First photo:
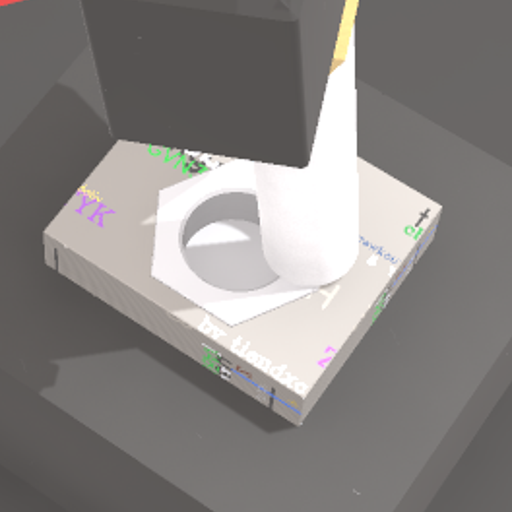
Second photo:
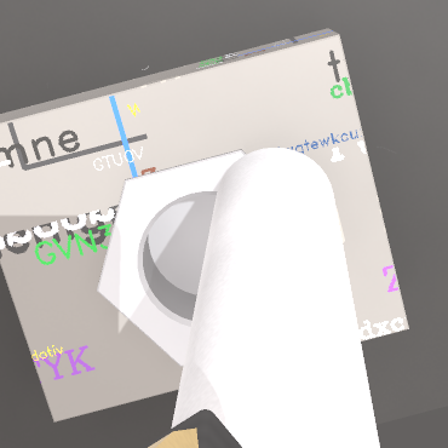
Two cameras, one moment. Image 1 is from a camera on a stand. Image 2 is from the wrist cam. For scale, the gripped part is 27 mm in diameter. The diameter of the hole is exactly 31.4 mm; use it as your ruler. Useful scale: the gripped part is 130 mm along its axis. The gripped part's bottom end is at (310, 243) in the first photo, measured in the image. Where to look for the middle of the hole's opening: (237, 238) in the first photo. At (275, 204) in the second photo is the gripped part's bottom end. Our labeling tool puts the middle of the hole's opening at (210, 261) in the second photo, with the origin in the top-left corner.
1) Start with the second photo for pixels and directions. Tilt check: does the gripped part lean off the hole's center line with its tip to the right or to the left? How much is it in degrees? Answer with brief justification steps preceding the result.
Tip at (275, 204)
50 mm back along its center line: (274, 306)
If it were straight, that would be at (294, 281)
The difference has a component of 21.4 px to the left
At about 5.81 px/mm, that's 21.4 / 5.81 = 3.7 mm
Its rear end leans asin(3.7 / 50) = 4° that way, so its tip points to the right
Final answer: 4° right
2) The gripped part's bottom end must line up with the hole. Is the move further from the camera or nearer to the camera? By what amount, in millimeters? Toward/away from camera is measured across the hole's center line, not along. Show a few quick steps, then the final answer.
The second photo: tip at (275, 204), hole at (210, 261)
The first photo: tip at (310, 243), hole at (237, 238)
Let g be the gap along the axis, d the offset away from the second photo's camera, and s the offset to the right in the second photo
s ≈ 16.0 mm
In the second photo it looks -13.2 mm out along the axis: 0.33 g + 0.94 d - 0.11 s = -13.2
In the first photo it looks 1.0 mm out along the axis: 0.46 g - 0.7 d - 0.54 s = 1.0
Solving: g = 1.6 mm, d = -12.7 mm
Final answer: 12.7 mm further
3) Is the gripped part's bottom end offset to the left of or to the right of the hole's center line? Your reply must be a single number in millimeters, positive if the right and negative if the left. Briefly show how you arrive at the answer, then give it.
Tip at (275, 204), hole at (210, 261)
Gap along the axis ≈ 1.7 mm
Pushed straight in, it lands at (274, 202)
Its miss has a component of 69.6 px to the right
Scale that way ≈ 4.34 px/mm
Offset = 69.6 / 4.34 = 16.0 mm
Final answer: +16.0
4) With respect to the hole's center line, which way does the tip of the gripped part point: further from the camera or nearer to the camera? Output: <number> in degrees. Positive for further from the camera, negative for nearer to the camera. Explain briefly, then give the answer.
If it were straight, the gripped part would be seen about 16° from end-on
It's seen about 21° from end-on
Its rear end leans 21 - 16 = 5° further from the camera, so its tip points nearer to the camera
Final answer: -5
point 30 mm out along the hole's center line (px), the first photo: (243, 187)
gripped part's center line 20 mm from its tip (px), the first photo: (308, 210)
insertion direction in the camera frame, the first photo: [0.03, 0.50, 0.86]
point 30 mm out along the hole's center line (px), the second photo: (209, 311)
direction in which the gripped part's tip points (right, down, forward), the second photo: [0.01, -0.29, 0.96]
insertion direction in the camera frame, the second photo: [-0.05, -0.20, 0.98]
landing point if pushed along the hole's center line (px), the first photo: (310, 246)
